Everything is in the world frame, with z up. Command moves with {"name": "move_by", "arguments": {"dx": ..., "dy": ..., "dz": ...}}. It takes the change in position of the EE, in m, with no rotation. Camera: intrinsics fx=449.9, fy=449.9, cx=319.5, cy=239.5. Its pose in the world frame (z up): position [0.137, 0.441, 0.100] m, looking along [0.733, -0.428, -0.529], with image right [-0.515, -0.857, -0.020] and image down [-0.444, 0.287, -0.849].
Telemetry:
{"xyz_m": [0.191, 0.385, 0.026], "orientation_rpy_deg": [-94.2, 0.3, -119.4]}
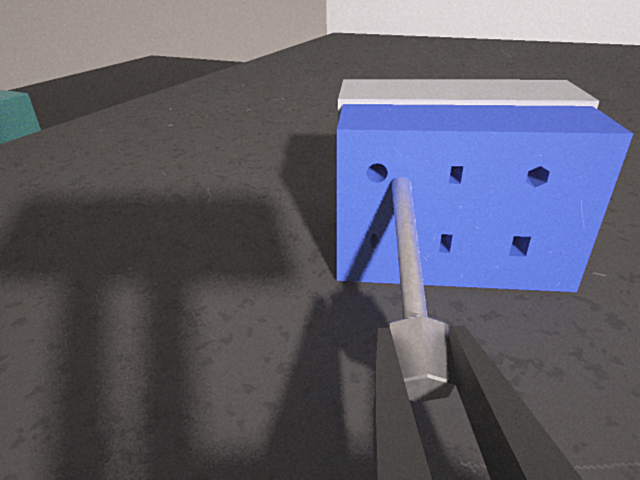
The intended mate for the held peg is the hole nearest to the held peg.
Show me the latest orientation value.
[-94.2, 0.3, -119.4]

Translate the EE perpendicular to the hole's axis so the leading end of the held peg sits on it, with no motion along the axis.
{"name": "move_by", "arguments": {"dx": 0.004, "dy": 0.006, "dz": 0.003}}

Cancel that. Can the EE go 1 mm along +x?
{"name": "move_by", "arguments": {"dx": 0.001, "dy": 0.000, "dz": 0.000}}
